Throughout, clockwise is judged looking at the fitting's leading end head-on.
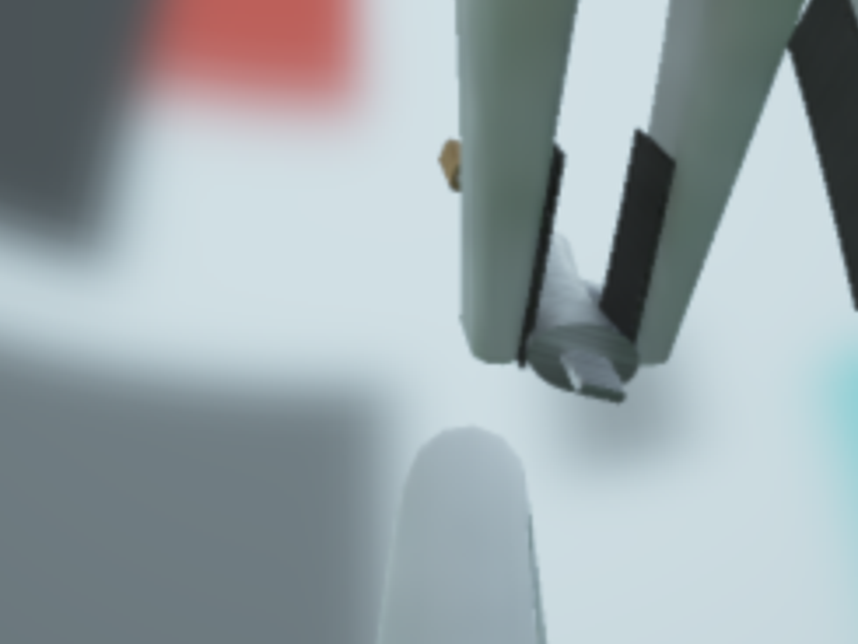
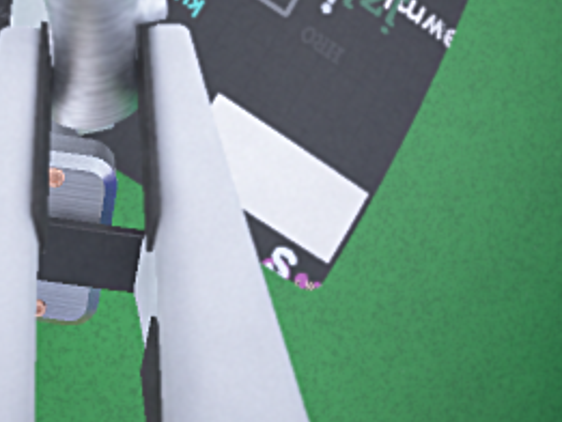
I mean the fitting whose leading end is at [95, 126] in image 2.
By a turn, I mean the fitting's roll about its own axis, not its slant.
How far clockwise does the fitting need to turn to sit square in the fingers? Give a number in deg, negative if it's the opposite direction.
-14

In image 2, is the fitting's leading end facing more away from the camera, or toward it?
away

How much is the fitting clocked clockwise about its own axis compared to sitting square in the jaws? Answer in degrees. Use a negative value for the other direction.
14
